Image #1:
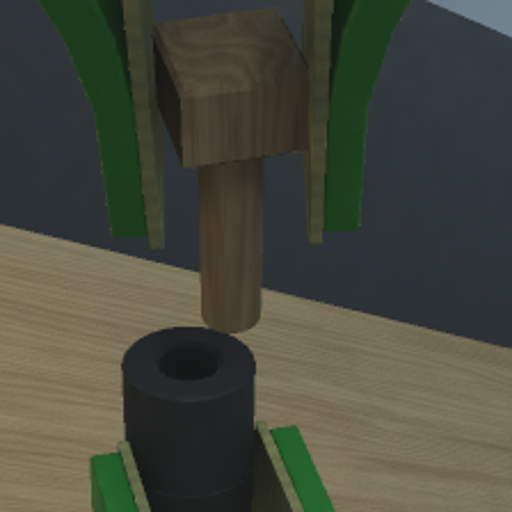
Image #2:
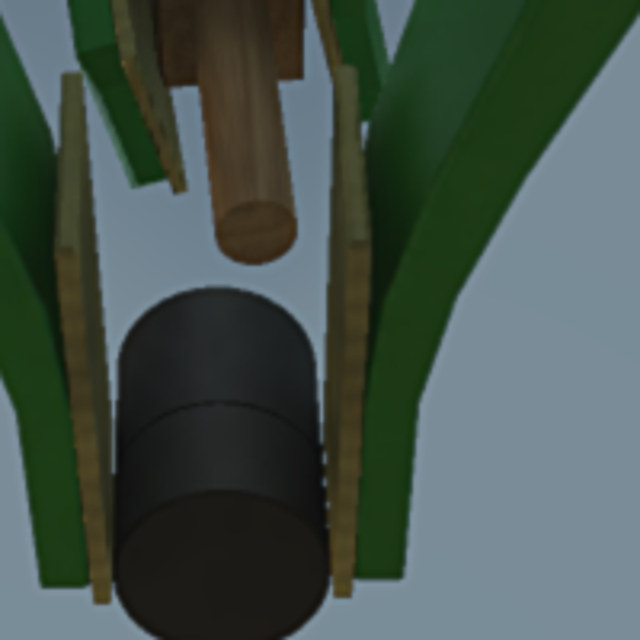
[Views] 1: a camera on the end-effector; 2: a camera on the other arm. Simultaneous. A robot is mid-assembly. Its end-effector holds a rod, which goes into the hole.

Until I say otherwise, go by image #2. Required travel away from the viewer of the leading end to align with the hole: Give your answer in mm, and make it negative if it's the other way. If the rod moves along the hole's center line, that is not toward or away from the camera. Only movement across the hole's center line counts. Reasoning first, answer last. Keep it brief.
Image #2: leading end at (256, 233), hole at (216, 370)
Image #1: leading end at (231, 313), hole at (188, 360)
Let g be the gap along the axis, d the offset away from image #2's camera, and s the offset to the right in image #2
s ≈ 3.6 mm
In image #2 it looks 10.4 mm out along the axis: 0.6 g - 0.8 d + 0.01 s = 10.4
In image #1 it looks 5.2 mm out along the axis: 0.83 g + 0.54 d + 0.12 s = 5.2
Solving: g = 9.5 mm, d = -5.8 mm
So: 5.8

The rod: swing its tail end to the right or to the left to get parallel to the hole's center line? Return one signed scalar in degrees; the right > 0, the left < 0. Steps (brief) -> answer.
Leading end at (256, 233)
20 mm back along its center line: (235, 61)
If it were straight, that would be at (249, 97)
The difference has a component of 13.2 px to the left
At about 11.8 px/mm, that's 13.2 / 11.8 = 1.1 mm
Its tail end leans asin(1.1 / 20) = 3° that way, so its leading end points to the right
So: 3

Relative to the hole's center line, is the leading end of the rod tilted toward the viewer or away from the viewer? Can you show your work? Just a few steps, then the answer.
Leading end at (256, 233)
20 mm back along its center line: (235, 61)
If it were straight, that would be at (249, 97)
The difference has a component of 38.1 px toward the viewer
At about 11.26 px/mm, that's 38.1 / 11.26 = 3.4 mm
Its tail end leans asin(3.4 / 20) = 10° that way, so its leading end points away from the viewer
So: away
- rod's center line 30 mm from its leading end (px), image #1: (230, 76)
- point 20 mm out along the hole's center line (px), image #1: (187, 206)
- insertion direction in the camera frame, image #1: [-0.03, 0.78, 0.62]
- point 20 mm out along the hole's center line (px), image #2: (212, 223)
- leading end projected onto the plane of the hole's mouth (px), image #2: (260, 305)
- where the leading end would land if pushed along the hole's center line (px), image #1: (230, 383)
